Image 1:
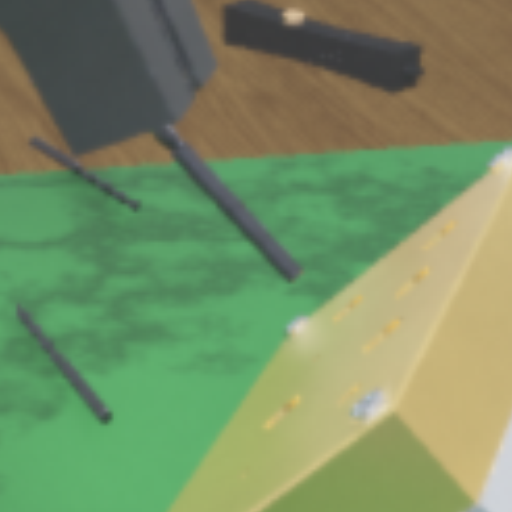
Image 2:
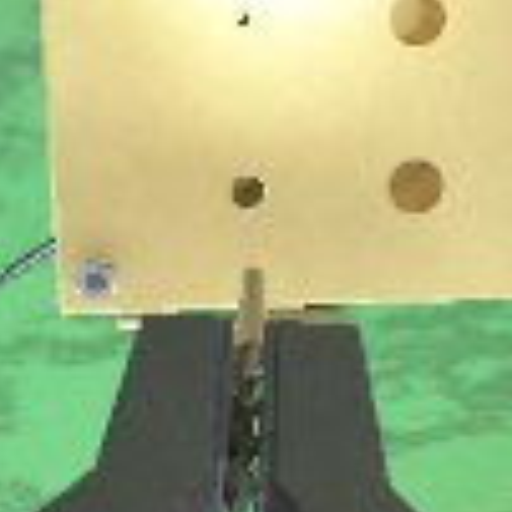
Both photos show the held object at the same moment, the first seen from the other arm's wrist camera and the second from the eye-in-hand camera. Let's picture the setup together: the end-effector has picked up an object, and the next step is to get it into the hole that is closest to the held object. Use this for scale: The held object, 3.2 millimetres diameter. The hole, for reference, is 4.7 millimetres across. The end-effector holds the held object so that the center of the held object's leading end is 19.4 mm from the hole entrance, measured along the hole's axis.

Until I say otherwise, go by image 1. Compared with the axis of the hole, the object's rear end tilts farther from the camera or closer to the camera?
closer
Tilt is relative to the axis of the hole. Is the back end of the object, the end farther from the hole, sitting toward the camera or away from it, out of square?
Toward the camera
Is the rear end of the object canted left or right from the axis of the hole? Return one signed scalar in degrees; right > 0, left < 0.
-1
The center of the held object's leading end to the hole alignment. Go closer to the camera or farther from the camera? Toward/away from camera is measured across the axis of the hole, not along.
farther
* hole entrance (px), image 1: x=348, y=394
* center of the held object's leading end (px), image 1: x=296, y=277
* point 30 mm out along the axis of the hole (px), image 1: x=220, y=249
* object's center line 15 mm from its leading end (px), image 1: x=229, y=204
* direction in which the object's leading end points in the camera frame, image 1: [0.68, 0.67, 0.31]
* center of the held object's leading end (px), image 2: x=253, y=278
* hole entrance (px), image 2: x=247, y=191
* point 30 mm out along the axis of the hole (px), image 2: x=267, y=246
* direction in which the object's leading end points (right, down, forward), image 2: [0.06, -0.40, 0.91]
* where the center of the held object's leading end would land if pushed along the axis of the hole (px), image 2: x=242, y=239
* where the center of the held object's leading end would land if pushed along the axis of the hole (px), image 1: x=379, y=371
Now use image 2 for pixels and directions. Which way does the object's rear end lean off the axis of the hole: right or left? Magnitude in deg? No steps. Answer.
6° left
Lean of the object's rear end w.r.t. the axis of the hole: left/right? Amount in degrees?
6° left
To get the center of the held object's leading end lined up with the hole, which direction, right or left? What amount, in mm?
0.6 mm right
